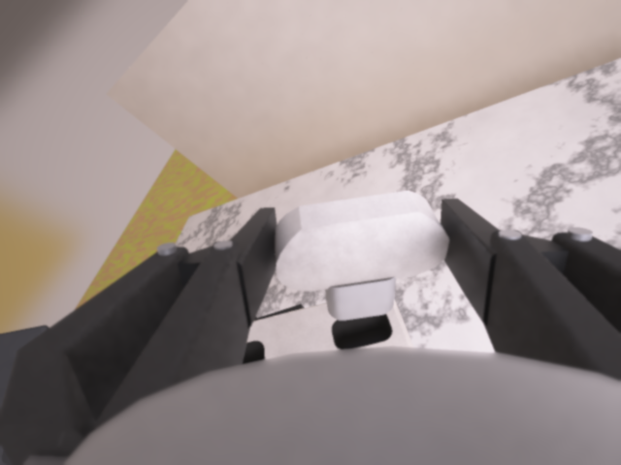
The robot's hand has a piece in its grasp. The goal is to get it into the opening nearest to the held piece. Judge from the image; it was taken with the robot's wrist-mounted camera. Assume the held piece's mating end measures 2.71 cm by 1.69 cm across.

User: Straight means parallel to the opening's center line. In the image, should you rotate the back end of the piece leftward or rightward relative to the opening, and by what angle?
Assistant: Leftward, 7°
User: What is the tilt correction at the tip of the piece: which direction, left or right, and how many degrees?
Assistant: Right, 7°
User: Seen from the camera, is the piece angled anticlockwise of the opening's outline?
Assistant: No
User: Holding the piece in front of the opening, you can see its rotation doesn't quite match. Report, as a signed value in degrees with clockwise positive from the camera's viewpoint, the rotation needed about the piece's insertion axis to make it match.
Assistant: -3 degrees
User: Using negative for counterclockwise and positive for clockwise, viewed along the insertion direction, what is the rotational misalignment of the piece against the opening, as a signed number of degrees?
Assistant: +3°
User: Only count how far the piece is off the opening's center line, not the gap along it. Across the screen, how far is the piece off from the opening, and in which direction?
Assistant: 1.9 mm to the right
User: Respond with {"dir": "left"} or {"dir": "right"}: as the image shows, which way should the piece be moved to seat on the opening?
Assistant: {"dir": "left"}
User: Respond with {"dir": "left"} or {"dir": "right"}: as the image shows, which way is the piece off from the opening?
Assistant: {"dir": "right"}
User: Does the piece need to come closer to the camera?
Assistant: No.
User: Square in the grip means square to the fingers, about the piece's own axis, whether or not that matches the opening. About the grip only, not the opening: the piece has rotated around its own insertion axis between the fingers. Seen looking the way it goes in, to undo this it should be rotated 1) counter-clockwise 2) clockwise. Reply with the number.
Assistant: 2
